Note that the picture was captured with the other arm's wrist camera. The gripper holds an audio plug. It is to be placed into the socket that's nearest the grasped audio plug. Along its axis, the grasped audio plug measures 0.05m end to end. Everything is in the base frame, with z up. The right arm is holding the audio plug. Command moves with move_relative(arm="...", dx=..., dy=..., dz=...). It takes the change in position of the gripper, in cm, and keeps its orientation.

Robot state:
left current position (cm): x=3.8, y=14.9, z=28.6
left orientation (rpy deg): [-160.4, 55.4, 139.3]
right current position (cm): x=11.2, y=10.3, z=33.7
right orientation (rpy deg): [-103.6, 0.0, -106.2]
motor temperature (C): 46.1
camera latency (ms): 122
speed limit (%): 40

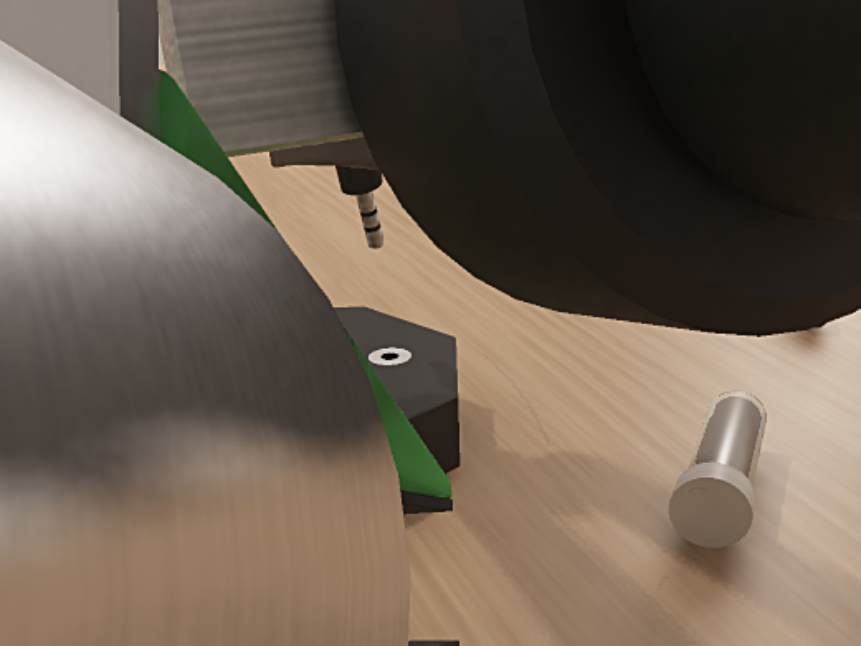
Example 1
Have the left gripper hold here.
move_relative(arm="left", dx=0.0, dy=0.0, dz=0.0)
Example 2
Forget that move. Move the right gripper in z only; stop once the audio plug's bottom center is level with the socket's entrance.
move_relative(arm="right", dx=0.0, dy=0.0, dz=-2.3)
